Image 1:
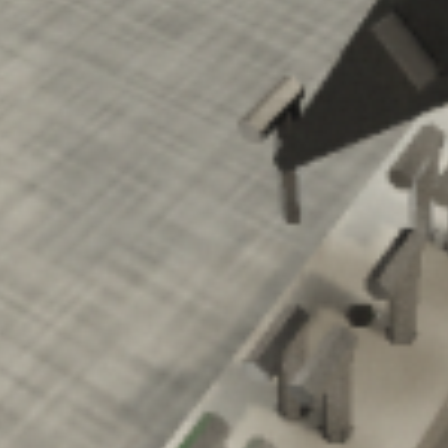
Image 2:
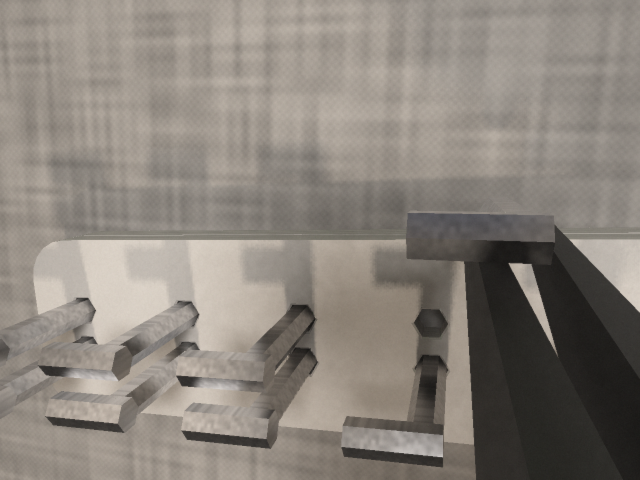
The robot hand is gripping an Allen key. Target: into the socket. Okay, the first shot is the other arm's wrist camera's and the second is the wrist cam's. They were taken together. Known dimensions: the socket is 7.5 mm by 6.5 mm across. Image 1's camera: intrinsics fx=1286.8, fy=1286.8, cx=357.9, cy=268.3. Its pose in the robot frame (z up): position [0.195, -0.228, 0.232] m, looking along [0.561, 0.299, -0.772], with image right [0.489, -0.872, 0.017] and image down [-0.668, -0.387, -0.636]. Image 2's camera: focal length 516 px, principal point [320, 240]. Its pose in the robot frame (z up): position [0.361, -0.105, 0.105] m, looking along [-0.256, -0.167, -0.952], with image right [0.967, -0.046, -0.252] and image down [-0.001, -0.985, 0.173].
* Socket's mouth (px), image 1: [360, 314]
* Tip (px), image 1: [294, 215]
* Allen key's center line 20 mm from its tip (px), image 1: [289, 155]
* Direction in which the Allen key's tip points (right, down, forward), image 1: [0.02, 0.65, 0.76]
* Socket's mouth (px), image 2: [430, 323]
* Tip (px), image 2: [496, 211]
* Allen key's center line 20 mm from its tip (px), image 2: [506, 222]
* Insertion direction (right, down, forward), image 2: [0.25, -0.17, 0.95]
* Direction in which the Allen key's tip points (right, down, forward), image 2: [0.25, -0.13, 0.96]
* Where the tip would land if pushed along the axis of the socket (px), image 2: [493, 207]
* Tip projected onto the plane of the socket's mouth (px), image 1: [294, 236]

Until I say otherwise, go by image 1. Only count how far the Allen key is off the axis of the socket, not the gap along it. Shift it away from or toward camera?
Toward

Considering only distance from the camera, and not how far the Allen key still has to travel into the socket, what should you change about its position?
Move it closer to the camera

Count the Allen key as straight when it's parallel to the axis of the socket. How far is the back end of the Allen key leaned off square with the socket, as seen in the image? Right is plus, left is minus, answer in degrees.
-2°

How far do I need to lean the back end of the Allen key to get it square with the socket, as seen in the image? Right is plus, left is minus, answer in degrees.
2°

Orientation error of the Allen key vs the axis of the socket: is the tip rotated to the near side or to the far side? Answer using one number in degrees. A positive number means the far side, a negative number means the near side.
-1

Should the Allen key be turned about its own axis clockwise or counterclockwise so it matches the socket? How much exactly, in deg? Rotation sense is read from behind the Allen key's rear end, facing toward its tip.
Counterclockwise, 2°
